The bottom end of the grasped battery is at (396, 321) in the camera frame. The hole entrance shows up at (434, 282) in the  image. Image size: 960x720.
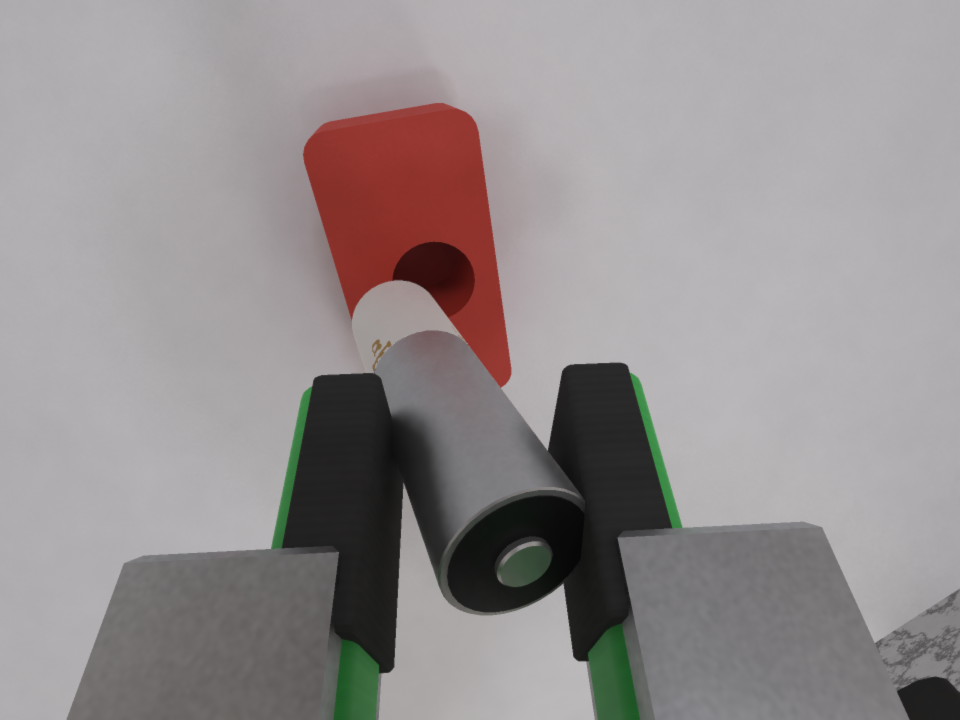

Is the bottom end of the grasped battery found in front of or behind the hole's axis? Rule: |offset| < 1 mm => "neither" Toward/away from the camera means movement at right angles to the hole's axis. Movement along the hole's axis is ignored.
Behind
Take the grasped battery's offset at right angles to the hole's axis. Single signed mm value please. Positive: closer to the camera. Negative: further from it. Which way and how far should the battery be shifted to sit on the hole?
2
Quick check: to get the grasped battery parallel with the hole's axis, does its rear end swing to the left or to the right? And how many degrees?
Left, 9 deg
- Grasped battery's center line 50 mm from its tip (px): (475, 470)
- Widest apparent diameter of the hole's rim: 83 px
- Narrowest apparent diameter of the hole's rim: 78 px
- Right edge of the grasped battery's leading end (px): (437, 310)
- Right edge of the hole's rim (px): (474, 274)
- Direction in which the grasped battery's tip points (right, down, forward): [-0.35, -0.45, 0.82]
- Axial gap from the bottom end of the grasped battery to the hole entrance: 0.013 m
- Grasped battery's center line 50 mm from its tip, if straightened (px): (414, 481)
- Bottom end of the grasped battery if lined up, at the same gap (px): (440, 303)
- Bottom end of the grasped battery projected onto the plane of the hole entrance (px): (393, 298)
